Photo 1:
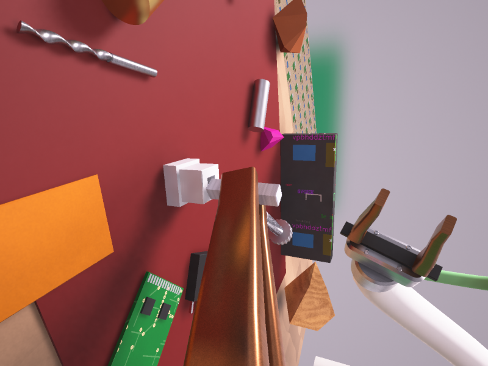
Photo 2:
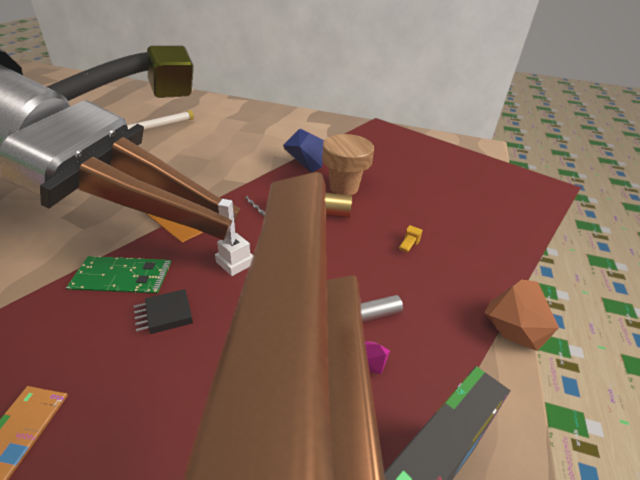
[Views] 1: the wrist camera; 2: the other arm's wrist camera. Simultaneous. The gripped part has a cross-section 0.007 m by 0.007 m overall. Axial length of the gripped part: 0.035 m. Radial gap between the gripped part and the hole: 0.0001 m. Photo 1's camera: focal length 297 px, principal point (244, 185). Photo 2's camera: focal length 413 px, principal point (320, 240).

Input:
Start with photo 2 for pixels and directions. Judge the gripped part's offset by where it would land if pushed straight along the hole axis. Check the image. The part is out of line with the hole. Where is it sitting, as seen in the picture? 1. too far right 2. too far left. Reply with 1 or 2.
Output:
2
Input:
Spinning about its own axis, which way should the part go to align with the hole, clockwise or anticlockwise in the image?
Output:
It should go clockwise.
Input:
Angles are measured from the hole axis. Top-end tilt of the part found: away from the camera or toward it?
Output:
The top end is tilted 2° toward the camera.
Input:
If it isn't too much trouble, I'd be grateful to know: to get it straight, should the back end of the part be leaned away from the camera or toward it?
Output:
Away
